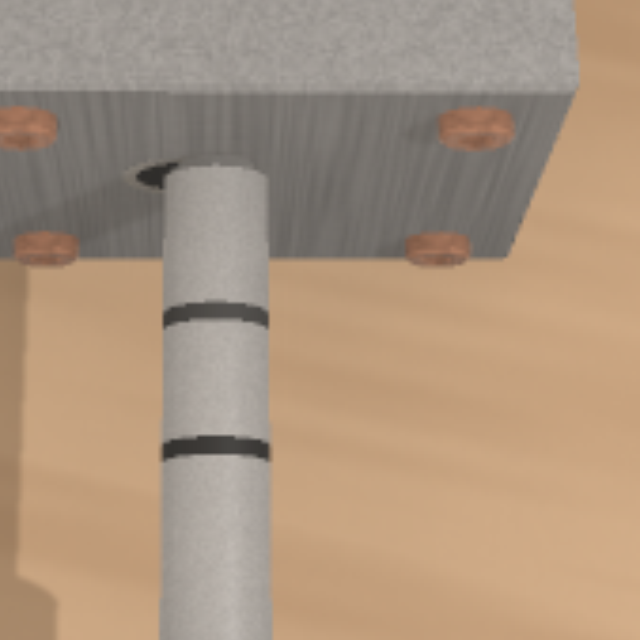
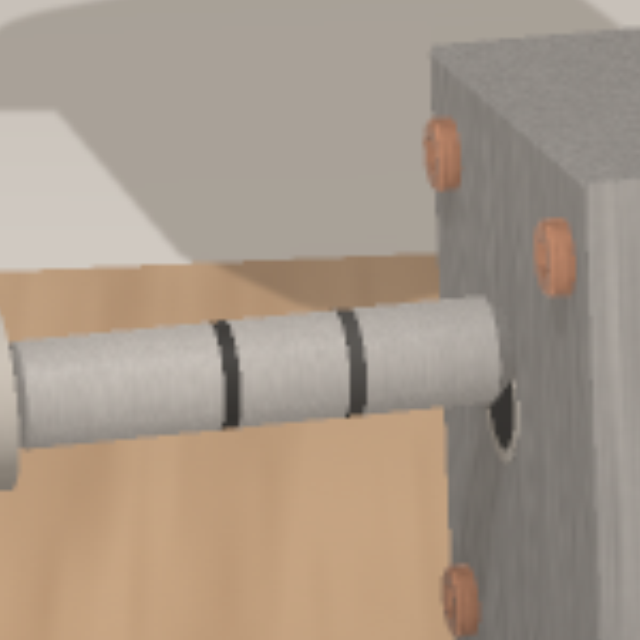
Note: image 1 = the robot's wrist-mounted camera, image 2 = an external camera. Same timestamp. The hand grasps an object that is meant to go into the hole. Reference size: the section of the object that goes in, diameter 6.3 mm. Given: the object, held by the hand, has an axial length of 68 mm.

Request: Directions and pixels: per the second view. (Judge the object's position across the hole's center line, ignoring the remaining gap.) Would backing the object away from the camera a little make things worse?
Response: No
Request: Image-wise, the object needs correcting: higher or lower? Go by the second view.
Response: Lower
